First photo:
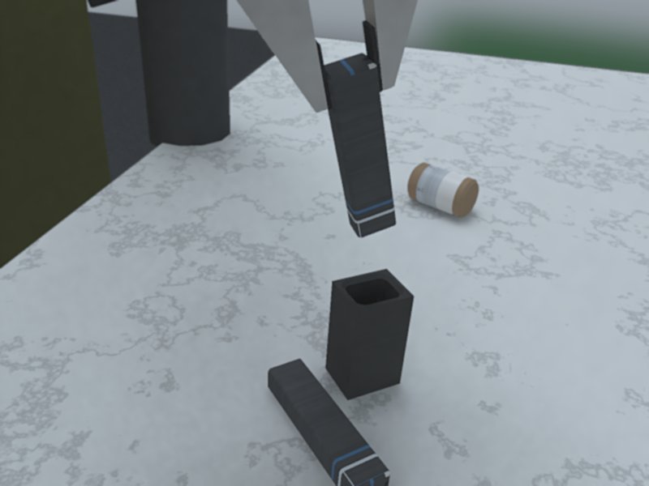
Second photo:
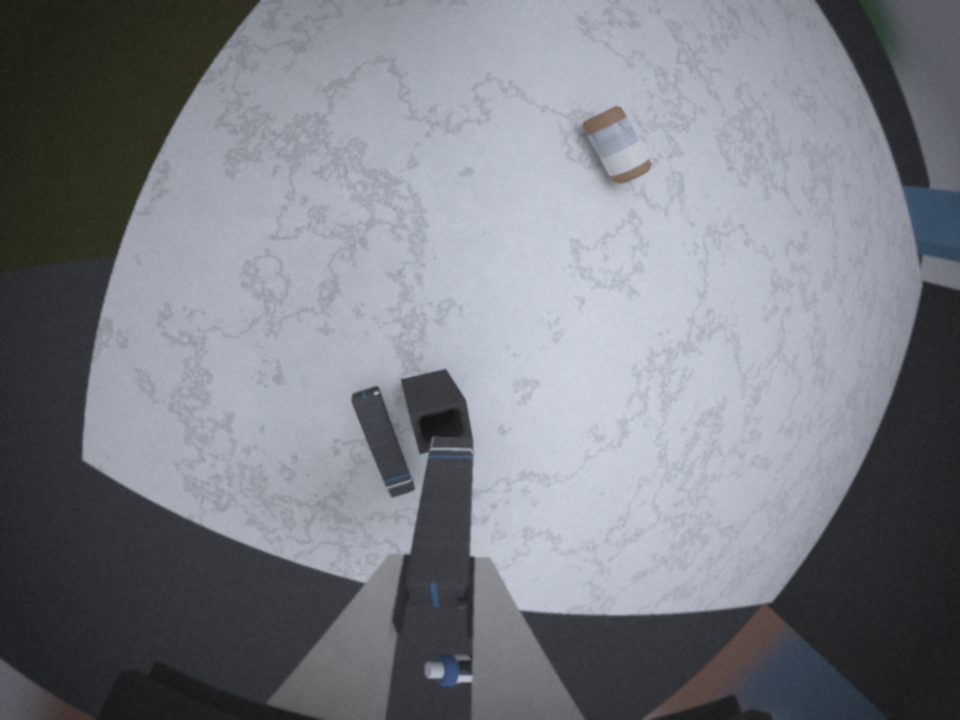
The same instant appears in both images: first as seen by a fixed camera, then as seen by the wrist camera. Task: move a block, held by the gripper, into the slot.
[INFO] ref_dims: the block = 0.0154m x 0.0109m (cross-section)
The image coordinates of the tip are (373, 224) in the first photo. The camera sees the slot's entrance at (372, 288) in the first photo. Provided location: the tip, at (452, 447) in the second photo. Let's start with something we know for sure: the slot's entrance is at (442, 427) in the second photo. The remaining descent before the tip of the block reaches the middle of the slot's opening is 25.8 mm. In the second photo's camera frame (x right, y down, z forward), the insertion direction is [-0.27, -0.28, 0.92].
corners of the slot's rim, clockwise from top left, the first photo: (342, 283), (384, 273), (403, 293), (360, 303)
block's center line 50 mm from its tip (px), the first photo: (354, 107)
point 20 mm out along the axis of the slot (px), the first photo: (377, 244)
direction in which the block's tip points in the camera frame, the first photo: [0.17, 0.73, 0.66]
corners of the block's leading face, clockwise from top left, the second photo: (433, 437), (470, 437), (471, 457), (435, 456)
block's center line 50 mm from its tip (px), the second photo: (441, 553)
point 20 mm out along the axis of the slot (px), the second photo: (452, 450)
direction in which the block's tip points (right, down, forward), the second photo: [0.01, -0.40, 0.92]
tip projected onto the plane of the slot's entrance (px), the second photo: (440, 418)
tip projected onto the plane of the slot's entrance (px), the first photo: (366, 282)
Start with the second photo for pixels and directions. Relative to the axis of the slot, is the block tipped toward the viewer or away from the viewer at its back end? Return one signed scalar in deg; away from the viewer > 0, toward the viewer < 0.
1.6
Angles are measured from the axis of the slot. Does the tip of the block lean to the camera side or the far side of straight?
It leans to the camera side, by 1.6°.
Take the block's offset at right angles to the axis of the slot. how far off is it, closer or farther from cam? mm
closer, 4.5 mm
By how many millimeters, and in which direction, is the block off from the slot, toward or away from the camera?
4.5 mm toward the camera
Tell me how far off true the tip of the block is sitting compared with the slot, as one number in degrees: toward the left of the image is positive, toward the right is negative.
-17.5°
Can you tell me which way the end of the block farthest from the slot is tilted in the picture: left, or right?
Left
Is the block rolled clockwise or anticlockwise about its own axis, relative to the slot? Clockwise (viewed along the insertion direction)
clockwise
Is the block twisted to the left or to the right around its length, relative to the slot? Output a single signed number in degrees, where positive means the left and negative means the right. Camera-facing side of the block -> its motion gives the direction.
-7.3
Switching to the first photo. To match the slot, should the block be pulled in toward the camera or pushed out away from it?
Pulled in
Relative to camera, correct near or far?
Near
